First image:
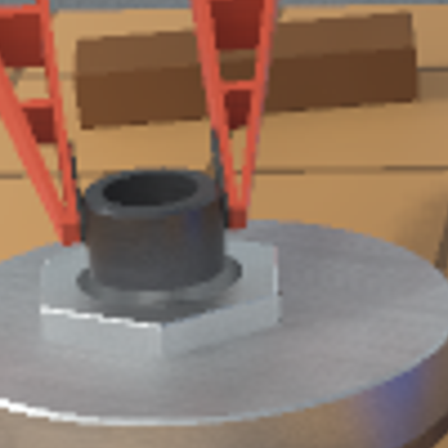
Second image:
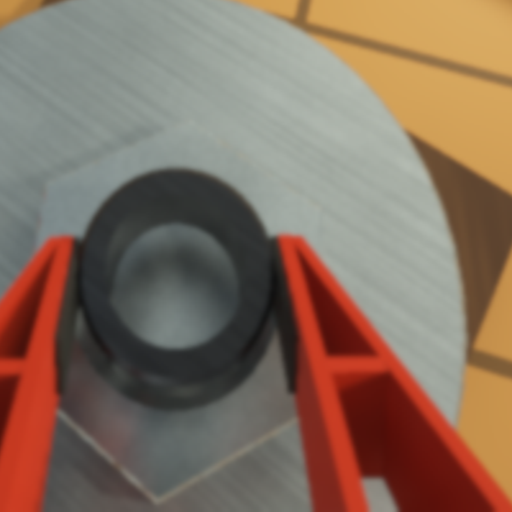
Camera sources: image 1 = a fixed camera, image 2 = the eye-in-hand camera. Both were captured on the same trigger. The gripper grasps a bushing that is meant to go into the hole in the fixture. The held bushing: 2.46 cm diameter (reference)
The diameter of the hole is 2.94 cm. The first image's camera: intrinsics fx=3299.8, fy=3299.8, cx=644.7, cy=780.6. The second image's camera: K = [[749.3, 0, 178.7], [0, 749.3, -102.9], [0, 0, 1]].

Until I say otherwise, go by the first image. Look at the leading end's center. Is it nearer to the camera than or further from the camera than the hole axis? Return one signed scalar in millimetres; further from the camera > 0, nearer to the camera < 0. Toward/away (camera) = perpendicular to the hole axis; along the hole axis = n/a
1
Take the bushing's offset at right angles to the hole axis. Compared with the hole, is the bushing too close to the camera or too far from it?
Too far
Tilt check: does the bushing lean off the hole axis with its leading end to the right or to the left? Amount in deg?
0°
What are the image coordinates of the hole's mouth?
(159, 275)
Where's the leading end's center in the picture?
(158, 266)
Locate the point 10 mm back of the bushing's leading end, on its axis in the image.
(152, 213)
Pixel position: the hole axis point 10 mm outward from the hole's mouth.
(154, 222)
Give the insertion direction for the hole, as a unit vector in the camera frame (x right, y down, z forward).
[0.02, 0.86, 0.50]
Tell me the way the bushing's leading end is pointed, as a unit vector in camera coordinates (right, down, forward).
[0.02, 0.86, 0.50]
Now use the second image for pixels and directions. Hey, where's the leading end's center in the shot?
(175, 290)
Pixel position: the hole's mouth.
(175, 284)
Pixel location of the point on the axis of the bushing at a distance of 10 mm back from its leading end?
(176, 274)
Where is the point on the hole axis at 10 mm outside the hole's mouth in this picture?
(175, 267)
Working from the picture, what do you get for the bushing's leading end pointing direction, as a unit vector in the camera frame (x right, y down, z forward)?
[-0.01, 0.62, 0.79]
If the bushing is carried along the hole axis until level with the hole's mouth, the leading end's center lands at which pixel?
(175, 292)
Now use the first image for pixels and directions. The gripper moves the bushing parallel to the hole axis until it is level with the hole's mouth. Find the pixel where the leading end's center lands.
(158, 273)
